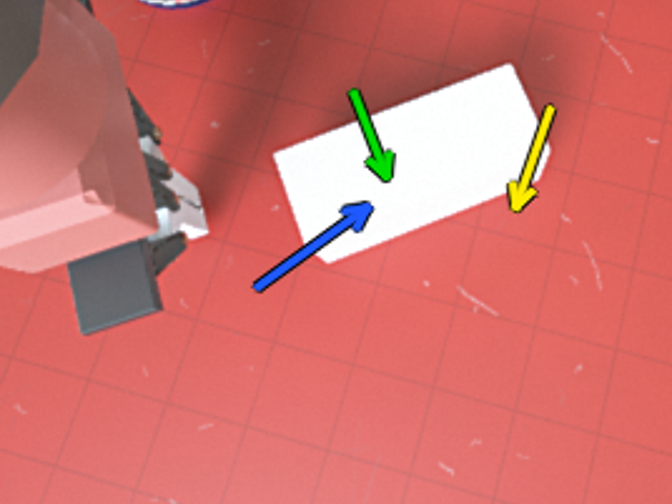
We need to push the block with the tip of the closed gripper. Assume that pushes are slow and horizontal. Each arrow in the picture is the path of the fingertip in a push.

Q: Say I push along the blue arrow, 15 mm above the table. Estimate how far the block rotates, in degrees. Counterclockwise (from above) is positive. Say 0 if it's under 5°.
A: 0
